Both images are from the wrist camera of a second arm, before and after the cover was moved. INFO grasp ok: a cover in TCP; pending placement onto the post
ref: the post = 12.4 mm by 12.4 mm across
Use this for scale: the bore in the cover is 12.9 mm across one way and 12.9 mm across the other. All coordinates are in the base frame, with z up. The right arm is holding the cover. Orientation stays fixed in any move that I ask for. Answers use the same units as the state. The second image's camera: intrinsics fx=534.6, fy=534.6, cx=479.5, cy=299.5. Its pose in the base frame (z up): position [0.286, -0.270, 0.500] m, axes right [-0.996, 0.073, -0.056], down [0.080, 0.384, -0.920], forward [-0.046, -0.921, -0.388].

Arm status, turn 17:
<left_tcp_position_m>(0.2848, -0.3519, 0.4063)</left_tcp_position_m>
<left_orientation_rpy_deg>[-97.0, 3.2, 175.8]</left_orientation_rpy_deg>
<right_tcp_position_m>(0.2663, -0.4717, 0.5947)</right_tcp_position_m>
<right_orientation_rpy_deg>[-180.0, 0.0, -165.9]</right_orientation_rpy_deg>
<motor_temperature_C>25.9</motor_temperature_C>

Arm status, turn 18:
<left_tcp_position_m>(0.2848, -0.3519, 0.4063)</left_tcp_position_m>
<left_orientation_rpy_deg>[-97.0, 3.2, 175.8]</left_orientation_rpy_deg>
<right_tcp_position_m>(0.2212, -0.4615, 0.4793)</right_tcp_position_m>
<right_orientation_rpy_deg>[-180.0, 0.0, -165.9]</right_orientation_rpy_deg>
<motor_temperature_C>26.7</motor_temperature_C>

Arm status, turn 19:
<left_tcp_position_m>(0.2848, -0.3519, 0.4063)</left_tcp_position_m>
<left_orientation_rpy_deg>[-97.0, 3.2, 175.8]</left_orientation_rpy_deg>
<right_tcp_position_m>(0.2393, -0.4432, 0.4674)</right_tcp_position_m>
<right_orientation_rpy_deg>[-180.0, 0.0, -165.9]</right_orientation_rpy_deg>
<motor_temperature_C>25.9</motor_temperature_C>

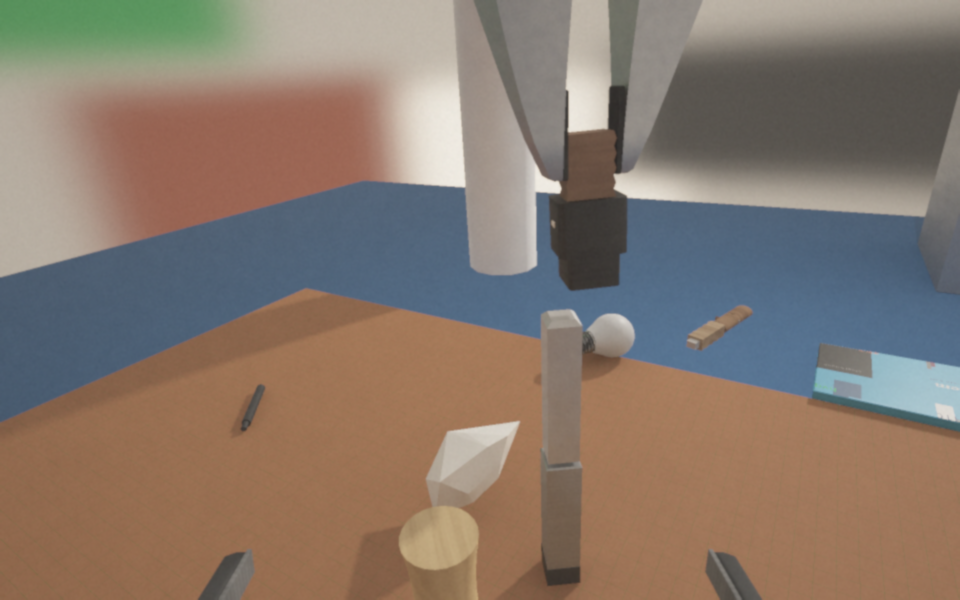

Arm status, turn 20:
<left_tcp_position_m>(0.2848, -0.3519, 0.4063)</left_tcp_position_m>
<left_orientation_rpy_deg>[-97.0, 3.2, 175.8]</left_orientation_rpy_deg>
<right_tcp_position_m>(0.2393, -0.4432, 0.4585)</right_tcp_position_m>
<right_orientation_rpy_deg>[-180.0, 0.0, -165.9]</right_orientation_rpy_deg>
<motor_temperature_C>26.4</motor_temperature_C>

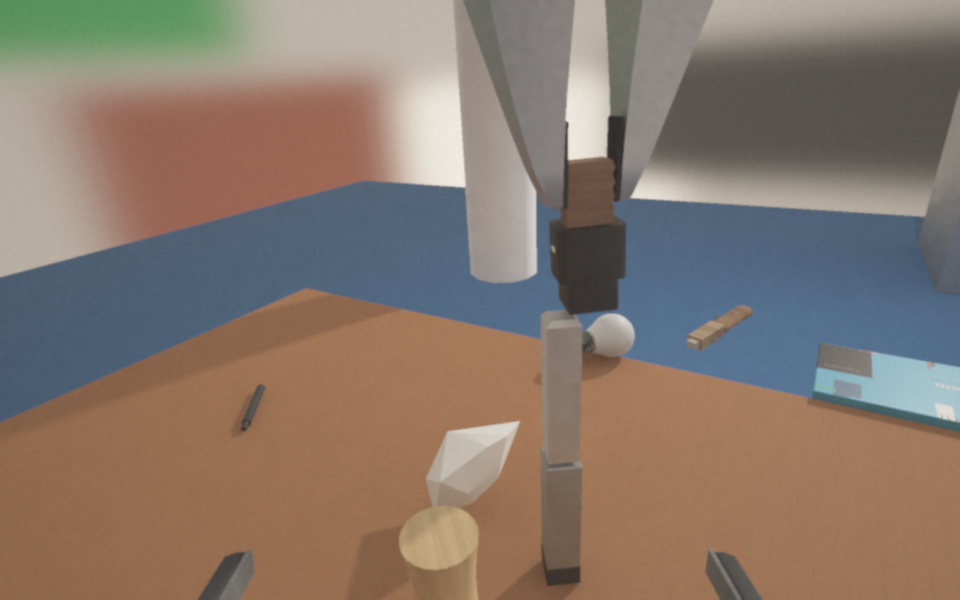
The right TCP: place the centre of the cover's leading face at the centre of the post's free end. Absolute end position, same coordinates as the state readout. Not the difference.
(0.2495, -0.4405, 0.4561)
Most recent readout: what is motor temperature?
26.4 C
